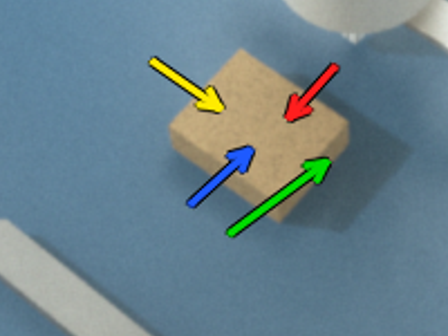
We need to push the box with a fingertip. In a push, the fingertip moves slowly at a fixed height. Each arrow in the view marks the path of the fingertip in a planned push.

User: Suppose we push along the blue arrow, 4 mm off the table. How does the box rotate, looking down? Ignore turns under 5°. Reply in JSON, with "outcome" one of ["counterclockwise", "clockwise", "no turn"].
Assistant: {"outcome": "no turn"}
